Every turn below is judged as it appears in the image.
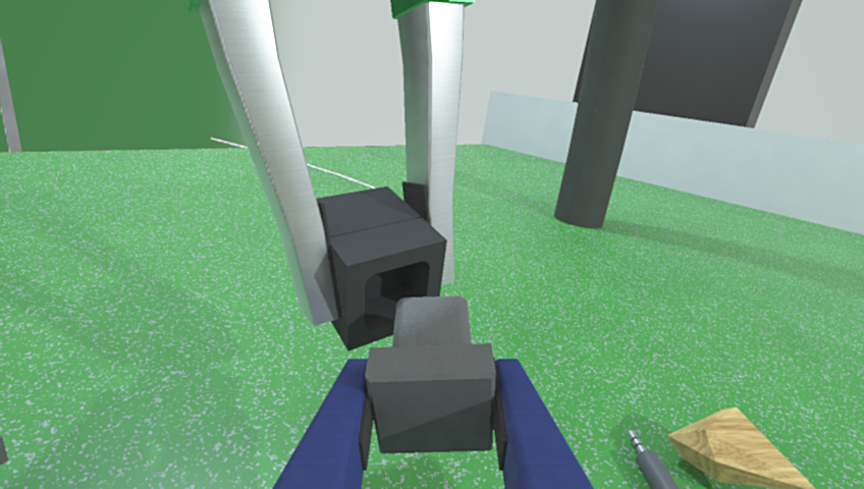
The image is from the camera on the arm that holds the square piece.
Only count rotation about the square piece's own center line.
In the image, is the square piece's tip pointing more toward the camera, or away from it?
away
